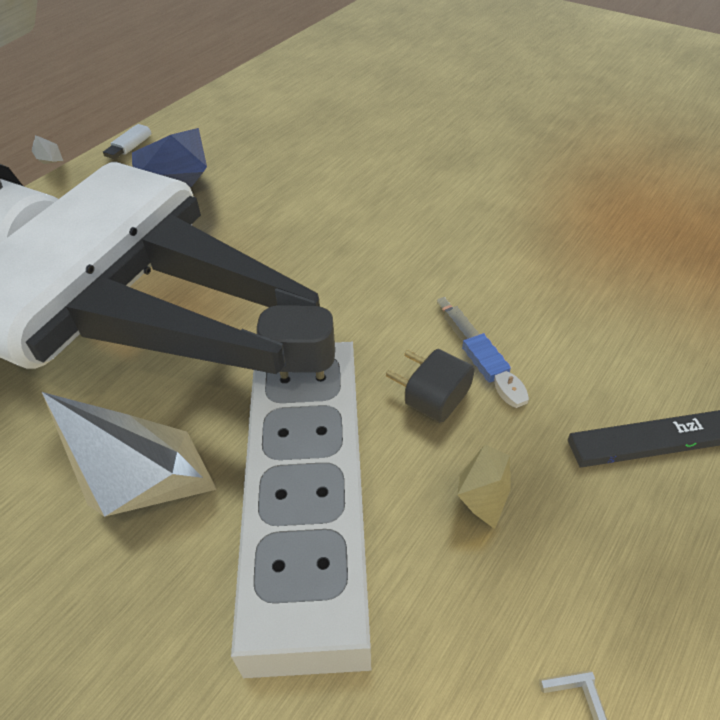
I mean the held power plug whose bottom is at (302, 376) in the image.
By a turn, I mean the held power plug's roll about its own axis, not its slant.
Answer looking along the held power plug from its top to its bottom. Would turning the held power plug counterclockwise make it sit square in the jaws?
No
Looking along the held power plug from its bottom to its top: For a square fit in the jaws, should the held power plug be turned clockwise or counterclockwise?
Counterclockwise
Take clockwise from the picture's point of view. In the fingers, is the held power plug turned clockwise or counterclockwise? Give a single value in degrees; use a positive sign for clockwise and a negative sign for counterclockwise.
-23.8
